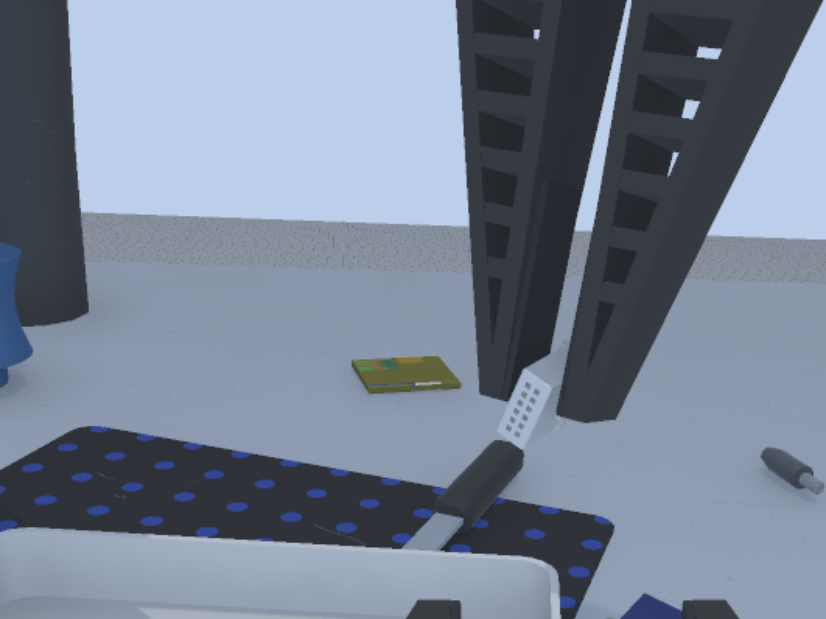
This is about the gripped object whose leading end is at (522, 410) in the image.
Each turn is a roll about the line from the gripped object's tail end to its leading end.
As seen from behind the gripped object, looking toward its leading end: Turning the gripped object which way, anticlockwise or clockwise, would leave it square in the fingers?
Clockwise
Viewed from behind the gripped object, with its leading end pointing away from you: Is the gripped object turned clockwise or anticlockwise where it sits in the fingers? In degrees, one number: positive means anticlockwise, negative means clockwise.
22
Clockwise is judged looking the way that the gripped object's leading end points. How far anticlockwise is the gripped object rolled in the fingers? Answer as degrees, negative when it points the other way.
22
